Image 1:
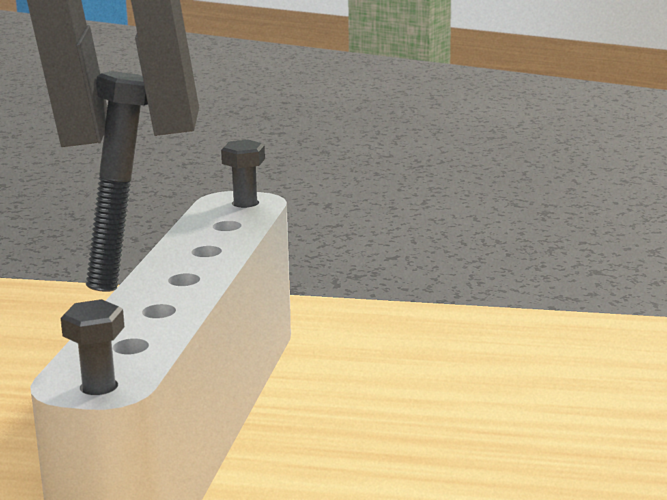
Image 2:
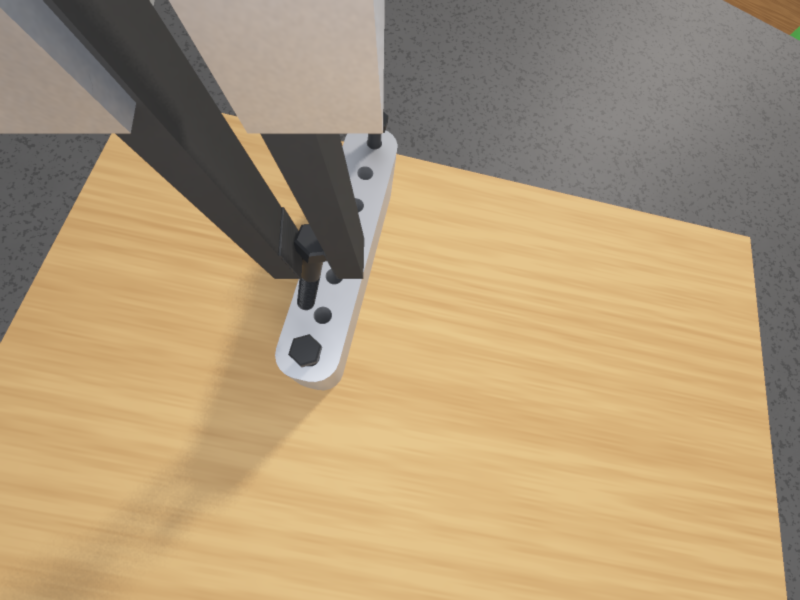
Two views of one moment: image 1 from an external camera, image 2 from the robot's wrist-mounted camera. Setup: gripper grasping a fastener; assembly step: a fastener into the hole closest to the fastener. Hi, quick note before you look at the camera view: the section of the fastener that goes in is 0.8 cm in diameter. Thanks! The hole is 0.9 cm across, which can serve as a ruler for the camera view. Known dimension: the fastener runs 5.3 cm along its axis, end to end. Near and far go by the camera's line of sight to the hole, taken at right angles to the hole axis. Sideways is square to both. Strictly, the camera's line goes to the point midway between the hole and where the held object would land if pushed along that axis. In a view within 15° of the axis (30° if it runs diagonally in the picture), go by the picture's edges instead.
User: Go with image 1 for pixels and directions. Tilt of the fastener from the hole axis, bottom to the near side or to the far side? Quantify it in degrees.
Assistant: Near side, 5 deg
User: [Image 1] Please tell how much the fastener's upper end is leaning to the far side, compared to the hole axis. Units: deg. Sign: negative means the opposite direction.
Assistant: +5
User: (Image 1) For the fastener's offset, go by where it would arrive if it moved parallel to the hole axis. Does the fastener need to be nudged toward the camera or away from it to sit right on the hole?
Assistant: Toward it
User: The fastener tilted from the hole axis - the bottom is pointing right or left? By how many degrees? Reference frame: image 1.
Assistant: Left, 12 deg
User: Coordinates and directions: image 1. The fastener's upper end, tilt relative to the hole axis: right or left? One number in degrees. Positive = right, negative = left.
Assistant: +12
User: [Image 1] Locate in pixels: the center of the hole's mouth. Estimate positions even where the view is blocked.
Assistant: (130, 346)
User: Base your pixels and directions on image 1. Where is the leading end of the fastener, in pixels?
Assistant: (101, 286)
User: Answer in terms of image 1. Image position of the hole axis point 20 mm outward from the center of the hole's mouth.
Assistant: (124, 273)
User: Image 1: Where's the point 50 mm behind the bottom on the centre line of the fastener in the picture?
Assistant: (126, 87)
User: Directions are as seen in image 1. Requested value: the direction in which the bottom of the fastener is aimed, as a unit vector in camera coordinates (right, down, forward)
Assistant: [-0.16, 0.95, 0.25]
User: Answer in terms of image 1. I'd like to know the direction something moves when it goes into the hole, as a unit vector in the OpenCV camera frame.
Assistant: [0.02, 0.93, 0.37]
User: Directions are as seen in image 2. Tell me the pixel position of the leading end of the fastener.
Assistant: (305, 302)
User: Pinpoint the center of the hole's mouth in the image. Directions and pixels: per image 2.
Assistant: (322, 315)
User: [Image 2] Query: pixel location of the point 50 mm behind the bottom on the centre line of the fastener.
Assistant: (315, 242)
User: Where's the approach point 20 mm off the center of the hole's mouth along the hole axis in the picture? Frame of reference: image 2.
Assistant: (318, 303)
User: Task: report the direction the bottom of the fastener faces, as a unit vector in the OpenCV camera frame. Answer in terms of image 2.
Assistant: [-0.28, 0.40, 0.87]
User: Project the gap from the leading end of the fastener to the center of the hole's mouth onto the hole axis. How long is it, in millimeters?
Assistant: 15.9 mm
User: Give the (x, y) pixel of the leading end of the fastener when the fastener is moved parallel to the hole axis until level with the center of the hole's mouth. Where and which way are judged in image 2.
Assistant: (310, 312)
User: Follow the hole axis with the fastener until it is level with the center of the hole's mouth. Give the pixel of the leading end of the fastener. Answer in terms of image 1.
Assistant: (106, 344)
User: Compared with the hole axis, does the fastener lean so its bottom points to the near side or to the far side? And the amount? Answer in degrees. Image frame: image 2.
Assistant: Near side, 2 deg
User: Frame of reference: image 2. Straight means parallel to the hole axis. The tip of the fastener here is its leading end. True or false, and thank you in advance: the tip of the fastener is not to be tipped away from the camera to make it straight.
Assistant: False
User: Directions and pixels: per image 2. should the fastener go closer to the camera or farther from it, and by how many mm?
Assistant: closer to the camera, 3.6 mm
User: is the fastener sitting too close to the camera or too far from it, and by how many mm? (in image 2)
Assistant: too far from the camera, 3.6 mm
